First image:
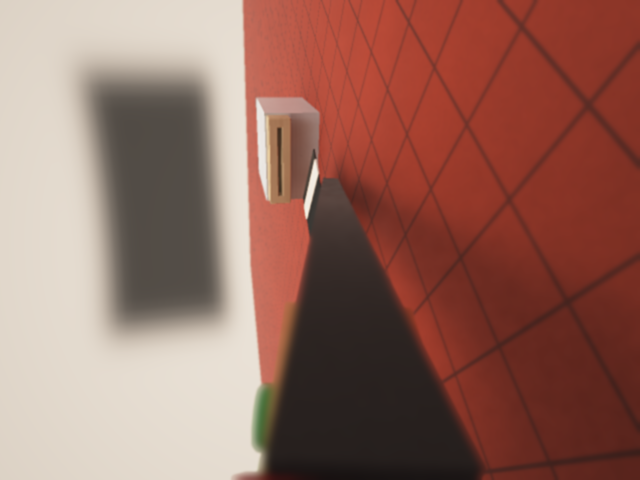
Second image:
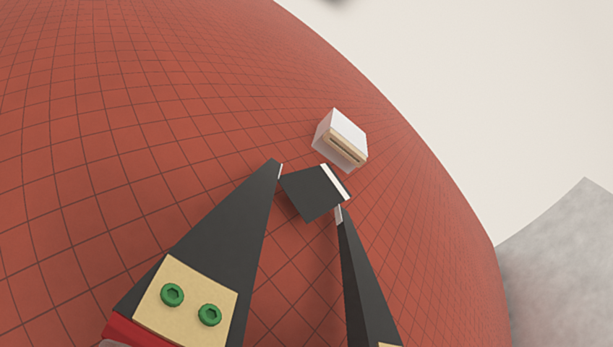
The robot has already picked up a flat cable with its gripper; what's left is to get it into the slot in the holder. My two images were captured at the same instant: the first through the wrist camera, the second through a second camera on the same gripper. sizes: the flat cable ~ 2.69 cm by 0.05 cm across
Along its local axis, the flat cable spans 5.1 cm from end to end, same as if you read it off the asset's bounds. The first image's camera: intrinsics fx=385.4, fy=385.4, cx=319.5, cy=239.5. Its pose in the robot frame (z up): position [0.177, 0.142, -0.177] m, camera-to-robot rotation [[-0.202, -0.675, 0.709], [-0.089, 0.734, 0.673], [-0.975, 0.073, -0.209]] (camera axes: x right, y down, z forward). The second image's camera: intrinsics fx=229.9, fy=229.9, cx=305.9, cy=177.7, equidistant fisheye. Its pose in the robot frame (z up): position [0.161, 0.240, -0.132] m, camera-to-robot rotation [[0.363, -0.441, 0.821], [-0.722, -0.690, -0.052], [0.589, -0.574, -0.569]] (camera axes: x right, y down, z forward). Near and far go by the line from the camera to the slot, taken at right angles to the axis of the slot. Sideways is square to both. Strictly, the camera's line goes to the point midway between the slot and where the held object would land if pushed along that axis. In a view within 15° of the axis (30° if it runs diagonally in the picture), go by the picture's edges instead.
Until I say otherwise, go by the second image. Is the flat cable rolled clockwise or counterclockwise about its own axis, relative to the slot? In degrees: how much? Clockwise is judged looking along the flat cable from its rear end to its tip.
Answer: 1 degree clockwise

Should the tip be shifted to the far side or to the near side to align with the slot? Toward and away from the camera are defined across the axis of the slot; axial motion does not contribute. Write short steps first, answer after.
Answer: The second image: tip at [340, 179], slot at [344, 150]
The first image: tip at [308, 175], slot at [280, 163]
Let g be the gap along the axis, d the offset away from the second image's camera, and s the offset to the right in the second image
s ≈ -1.8 mm
In the second image it looks 18.4 mm out along the axis: 0.5 g + 0.86 d + 0.01 s = 18.4
In the first image it looks 7.3 mm across the axis (right is positive): 0.96 d - 0.28 s = 7.3
Solving: g = 24.7 mm, d = 7.1 mm
So: near side

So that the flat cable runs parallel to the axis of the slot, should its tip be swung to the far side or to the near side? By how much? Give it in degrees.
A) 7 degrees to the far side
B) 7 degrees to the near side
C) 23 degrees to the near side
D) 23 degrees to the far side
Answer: C
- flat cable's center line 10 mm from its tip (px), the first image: [312, 199]
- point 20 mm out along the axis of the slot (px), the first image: [287, 180]
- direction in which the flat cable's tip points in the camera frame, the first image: [-0.15, -0.88, 0.46]
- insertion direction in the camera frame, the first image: [-0.22, -0.47, 0.86]
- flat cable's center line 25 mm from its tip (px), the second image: [319, 187]
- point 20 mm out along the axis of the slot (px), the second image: [343, 166]
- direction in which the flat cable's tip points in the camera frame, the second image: [0.57, -0.19, 0.80]
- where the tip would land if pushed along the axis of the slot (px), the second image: [341, 158]
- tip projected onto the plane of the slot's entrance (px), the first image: [296, 155]

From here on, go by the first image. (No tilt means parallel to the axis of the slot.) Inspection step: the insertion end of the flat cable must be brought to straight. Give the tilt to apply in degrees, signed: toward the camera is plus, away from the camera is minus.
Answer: -30°
